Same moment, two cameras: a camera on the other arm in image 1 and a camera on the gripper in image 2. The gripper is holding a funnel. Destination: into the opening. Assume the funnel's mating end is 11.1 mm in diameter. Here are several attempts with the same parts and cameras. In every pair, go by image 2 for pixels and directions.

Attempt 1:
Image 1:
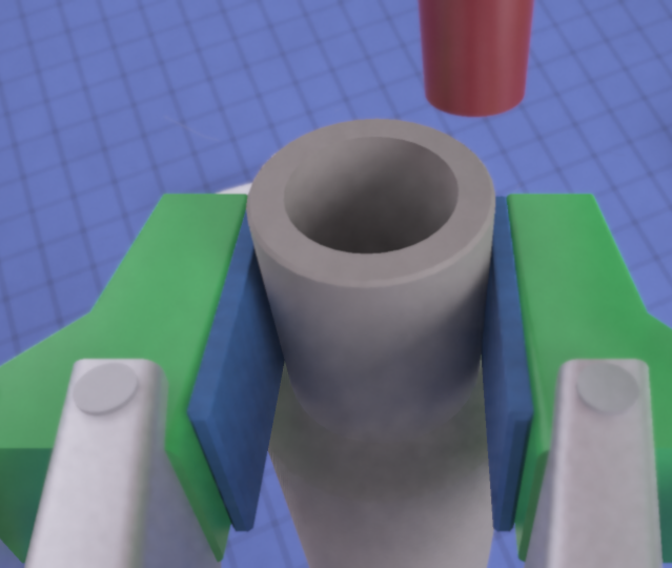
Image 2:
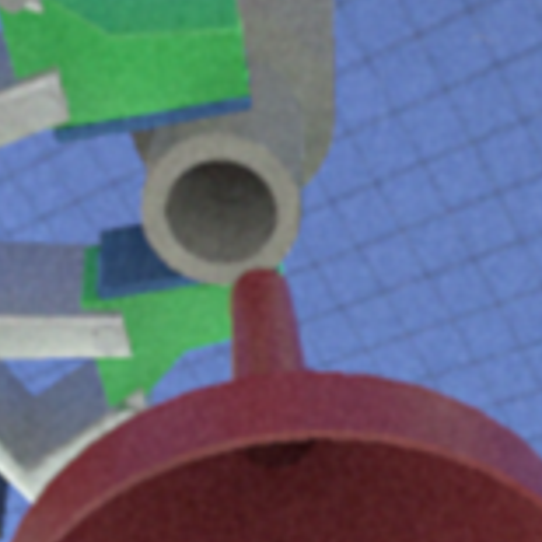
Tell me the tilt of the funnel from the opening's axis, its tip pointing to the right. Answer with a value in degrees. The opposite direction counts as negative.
-5
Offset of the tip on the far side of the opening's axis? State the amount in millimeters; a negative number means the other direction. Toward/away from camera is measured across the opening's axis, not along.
+8
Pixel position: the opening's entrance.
(221, 213)
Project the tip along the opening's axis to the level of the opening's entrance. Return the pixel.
(262, 268)
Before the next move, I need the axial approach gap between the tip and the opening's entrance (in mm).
8 mm

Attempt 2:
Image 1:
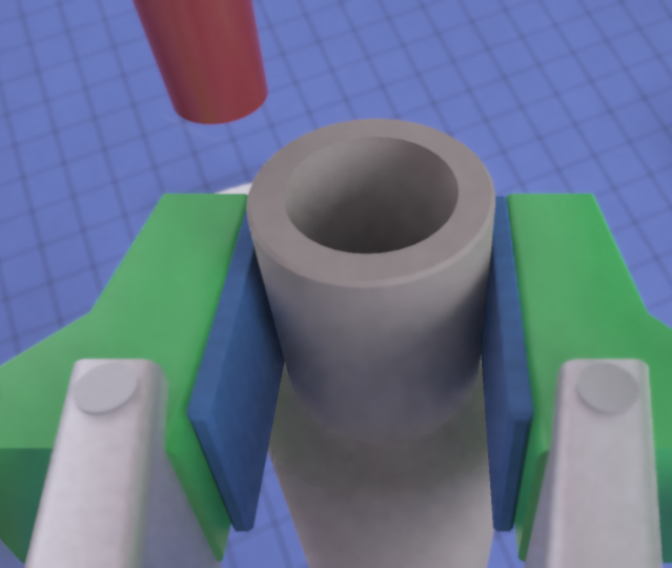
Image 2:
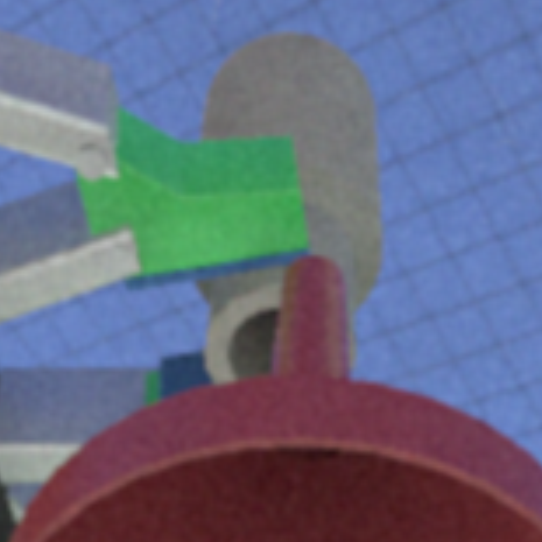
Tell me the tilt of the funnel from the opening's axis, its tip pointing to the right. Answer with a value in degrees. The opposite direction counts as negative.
+1
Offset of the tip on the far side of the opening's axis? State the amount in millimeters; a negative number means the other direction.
-15
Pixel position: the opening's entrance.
(280, 354)
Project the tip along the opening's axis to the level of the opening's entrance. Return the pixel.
(314, 264)
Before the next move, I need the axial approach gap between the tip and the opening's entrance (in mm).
5 mm

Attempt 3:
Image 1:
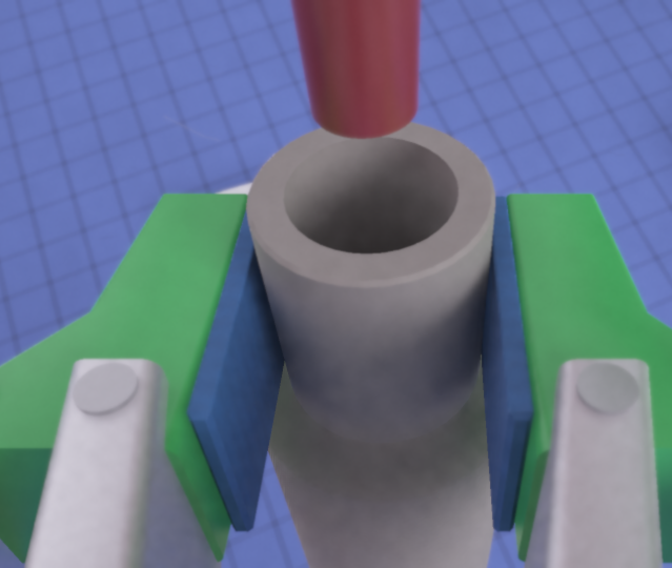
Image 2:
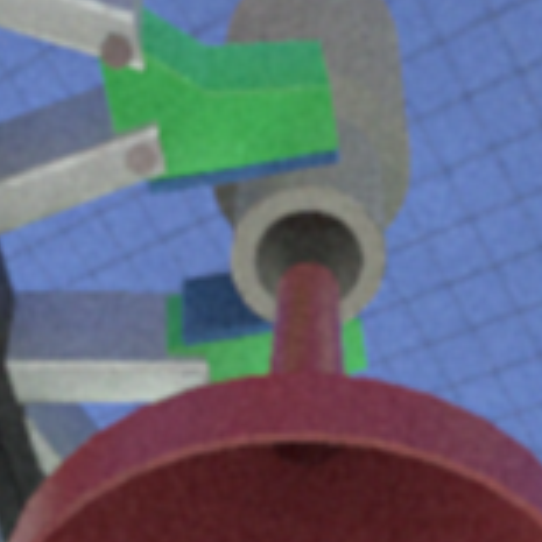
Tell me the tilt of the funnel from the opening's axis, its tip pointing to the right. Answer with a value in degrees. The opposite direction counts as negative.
0
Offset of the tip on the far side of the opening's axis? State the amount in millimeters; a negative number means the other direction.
0
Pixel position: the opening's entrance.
(308, 261)
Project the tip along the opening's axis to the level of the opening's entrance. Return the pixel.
(308, 261)
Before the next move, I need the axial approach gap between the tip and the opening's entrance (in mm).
9 mm

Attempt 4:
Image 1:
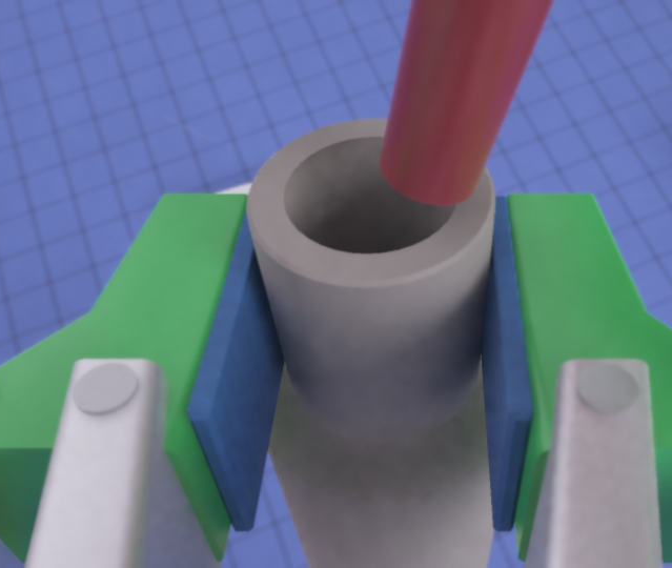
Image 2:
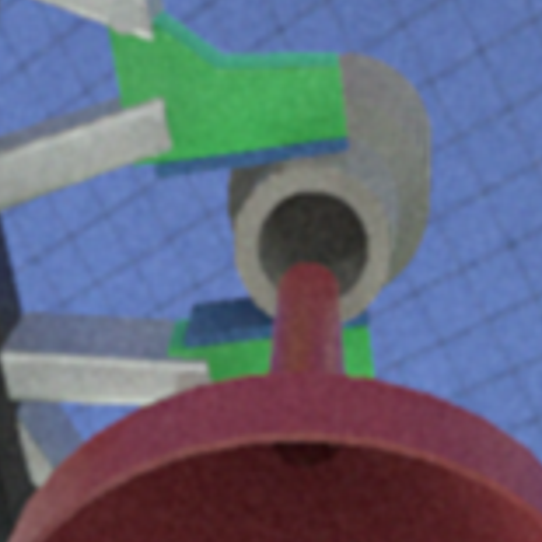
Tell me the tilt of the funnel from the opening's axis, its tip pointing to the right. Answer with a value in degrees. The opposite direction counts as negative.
-4
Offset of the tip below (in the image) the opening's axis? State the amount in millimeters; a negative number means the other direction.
+5
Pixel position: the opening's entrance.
(313, 248)
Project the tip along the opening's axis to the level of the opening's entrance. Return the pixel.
(309, 286)
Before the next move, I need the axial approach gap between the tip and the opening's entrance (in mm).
3 mm

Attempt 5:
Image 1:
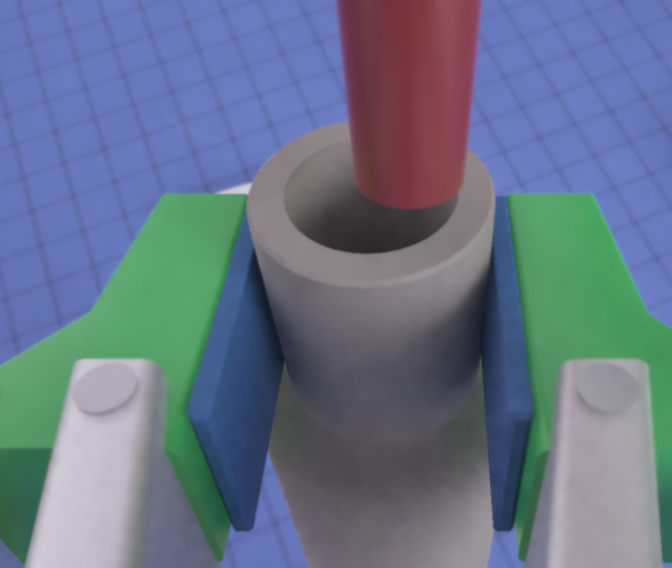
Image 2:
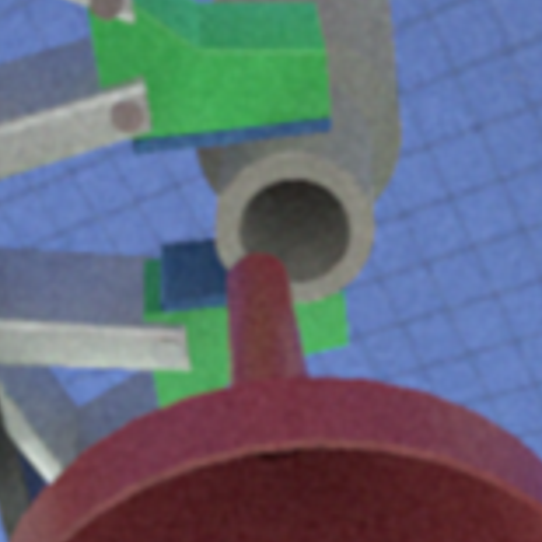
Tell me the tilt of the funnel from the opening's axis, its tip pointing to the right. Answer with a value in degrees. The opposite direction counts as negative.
-5
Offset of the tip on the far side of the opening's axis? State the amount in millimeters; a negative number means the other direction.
+5
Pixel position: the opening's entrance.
(294, 231)
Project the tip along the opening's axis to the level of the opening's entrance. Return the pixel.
(259, 259)
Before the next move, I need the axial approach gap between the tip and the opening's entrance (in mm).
7 mm
